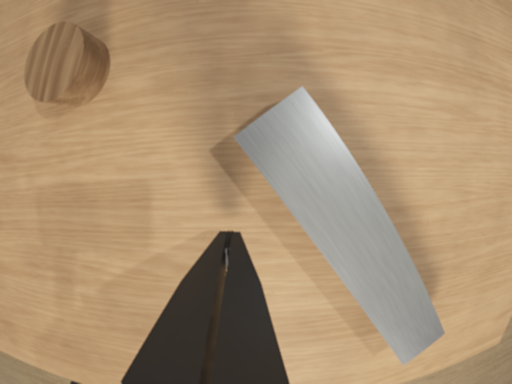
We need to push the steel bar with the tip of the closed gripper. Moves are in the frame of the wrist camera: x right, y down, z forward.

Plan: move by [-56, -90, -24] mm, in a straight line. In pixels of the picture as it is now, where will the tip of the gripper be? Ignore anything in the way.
[126, 75]

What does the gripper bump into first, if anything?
Nothing
